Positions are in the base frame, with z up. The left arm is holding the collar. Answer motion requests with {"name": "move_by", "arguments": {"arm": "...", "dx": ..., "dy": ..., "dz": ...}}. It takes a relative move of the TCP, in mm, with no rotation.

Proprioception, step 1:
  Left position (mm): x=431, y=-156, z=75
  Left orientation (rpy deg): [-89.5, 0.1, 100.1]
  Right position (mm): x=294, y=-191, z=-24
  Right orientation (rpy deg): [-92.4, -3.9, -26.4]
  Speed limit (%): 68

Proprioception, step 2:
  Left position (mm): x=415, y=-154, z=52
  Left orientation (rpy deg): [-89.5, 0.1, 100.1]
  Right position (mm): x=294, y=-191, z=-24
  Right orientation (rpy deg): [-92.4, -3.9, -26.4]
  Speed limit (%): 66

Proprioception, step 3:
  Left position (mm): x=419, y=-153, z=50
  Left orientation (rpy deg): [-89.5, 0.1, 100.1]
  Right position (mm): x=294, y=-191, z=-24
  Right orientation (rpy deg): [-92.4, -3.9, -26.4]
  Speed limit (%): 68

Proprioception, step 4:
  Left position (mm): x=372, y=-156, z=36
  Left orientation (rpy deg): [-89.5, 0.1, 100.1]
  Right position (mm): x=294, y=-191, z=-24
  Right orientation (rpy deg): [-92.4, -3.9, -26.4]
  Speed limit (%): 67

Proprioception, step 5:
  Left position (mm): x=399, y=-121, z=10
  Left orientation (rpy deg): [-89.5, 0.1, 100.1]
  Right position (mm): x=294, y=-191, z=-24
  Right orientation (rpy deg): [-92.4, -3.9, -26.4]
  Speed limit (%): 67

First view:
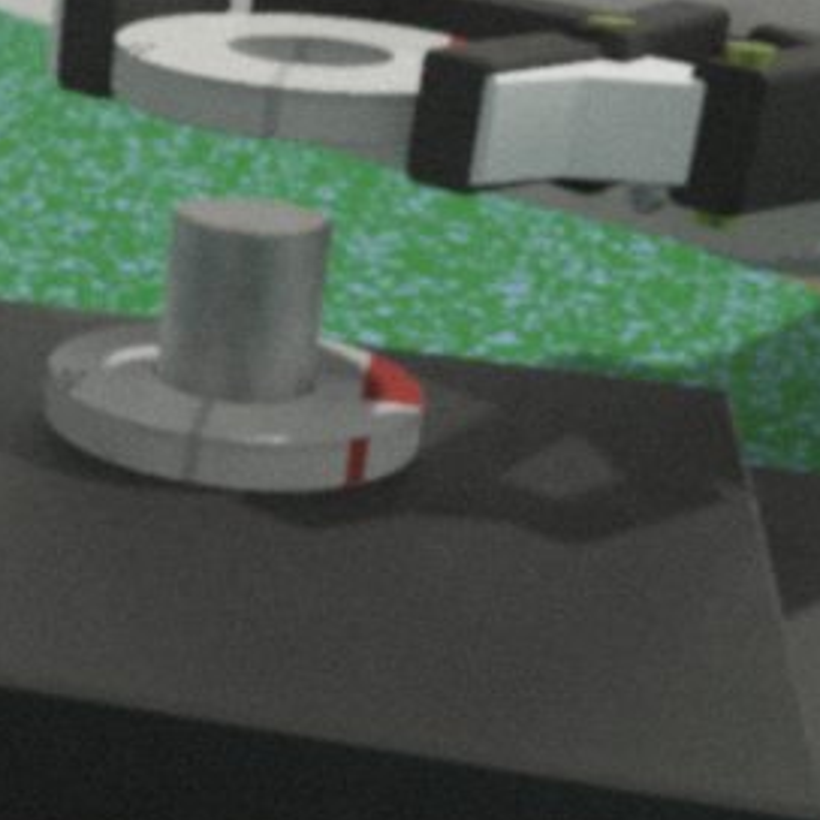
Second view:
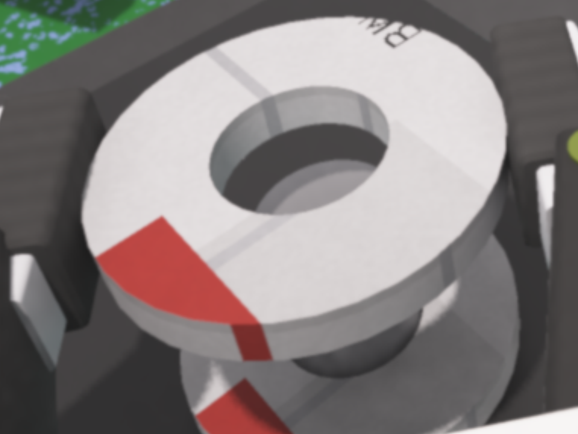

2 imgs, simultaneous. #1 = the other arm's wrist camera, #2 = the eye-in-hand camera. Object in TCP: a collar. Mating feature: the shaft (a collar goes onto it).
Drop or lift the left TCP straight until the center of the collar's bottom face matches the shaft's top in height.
{"name": "move_by", "arguments": {"arm": "left", "dx": 0, "dy": 0, "dz": -12}}
